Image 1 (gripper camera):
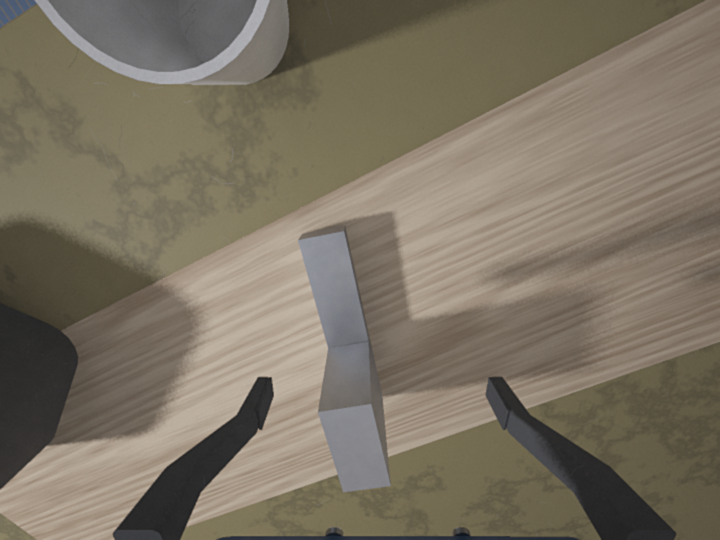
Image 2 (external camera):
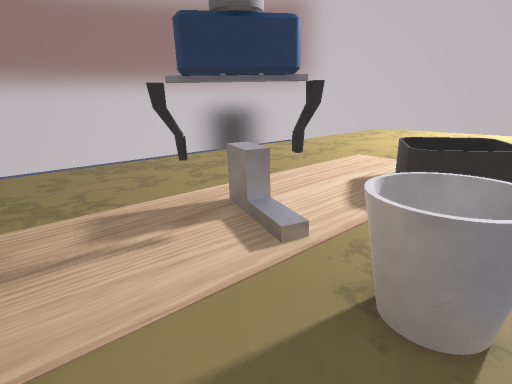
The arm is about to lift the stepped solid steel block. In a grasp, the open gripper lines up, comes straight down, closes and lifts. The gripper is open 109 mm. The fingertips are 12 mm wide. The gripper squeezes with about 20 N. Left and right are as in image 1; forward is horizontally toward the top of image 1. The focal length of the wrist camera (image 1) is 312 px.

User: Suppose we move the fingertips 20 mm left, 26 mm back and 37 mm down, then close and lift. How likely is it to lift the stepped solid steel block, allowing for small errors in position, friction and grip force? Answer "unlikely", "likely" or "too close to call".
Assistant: likely
